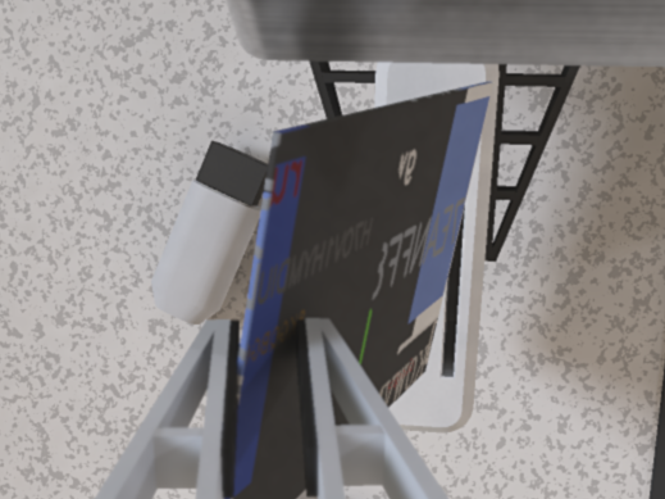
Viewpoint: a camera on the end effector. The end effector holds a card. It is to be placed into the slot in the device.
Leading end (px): (455, 234)
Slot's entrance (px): (456, 241)
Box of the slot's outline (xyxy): [441, 88, 472, 377]
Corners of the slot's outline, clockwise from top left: (459, 88), (472, 89), (453, 377), (441, 376)
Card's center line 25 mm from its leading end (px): (412, 263)
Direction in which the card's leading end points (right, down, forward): [0.42, -0.31, 0.85]
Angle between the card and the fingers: 26°

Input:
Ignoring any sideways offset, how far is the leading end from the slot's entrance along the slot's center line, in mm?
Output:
Unclear from nearly end-on: probably 0 to 17 mm. A side view would help.
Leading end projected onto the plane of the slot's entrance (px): (456, 224)

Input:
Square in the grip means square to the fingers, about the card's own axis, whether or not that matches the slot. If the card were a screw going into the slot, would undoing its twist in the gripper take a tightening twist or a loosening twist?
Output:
It would take a loosening twist of 11 degrees.

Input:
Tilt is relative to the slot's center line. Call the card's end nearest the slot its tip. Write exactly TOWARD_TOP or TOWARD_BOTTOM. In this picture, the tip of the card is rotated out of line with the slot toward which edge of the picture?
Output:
TOWARD_BOTTOM

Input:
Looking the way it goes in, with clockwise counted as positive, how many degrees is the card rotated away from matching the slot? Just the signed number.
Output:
+9

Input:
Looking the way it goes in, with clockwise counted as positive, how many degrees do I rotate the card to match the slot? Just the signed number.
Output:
-9

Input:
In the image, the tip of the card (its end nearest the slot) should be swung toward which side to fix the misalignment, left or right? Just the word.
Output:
left

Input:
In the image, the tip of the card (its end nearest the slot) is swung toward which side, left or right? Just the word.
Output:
right

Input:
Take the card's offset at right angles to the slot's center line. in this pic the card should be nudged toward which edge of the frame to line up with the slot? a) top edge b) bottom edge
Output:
b

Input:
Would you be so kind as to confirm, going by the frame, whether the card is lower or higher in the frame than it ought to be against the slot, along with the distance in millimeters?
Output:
Higher, 3.3 mm
